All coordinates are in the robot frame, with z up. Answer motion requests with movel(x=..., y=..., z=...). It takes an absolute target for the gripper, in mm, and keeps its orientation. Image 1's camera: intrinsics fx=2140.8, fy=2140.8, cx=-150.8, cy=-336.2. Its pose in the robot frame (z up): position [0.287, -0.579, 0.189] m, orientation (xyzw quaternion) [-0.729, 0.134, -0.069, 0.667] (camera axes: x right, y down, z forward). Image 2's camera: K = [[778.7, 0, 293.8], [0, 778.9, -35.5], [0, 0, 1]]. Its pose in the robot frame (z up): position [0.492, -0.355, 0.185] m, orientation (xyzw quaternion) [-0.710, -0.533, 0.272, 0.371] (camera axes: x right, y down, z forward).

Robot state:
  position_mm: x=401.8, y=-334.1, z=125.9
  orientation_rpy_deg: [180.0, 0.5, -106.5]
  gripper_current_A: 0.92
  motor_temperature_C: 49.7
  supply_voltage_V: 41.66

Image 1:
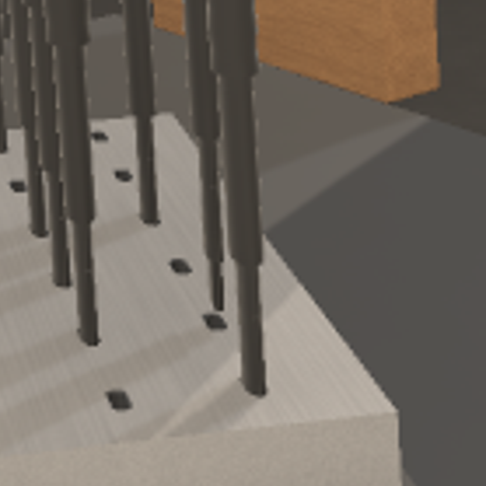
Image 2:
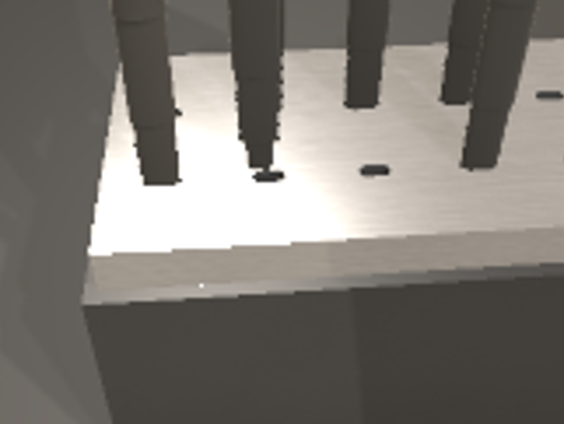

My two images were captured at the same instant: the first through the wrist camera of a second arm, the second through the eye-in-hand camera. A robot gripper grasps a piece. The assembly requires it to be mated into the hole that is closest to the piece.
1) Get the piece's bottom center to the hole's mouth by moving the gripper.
movel(x=402.0, y=-332.5, z=123.1)
